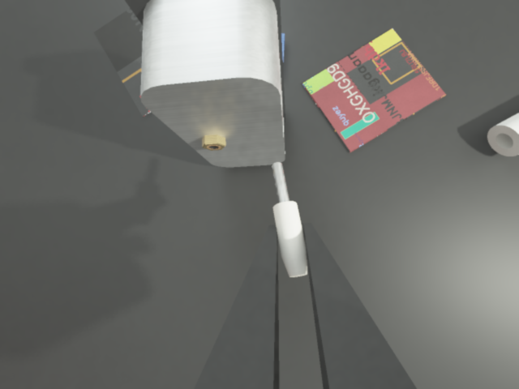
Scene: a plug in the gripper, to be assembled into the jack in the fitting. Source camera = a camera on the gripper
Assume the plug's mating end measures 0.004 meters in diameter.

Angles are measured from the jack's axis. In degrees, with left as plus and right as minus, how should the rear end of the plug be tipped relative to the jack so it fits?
+5°
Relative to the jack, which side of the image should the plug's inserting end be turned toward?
Right
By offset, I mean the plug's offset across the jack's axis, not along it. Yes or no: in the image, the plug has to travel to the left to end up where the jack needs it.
Yes
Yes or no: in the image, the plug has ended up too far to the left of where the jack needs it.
No
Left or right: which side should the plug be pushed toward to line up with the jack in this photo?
left
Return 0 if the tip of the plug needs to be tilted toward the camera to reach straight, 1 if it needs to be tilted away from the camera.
0
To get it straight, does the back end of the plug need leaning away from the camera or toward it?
Away from the camera
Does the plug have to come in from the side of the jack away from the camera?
No
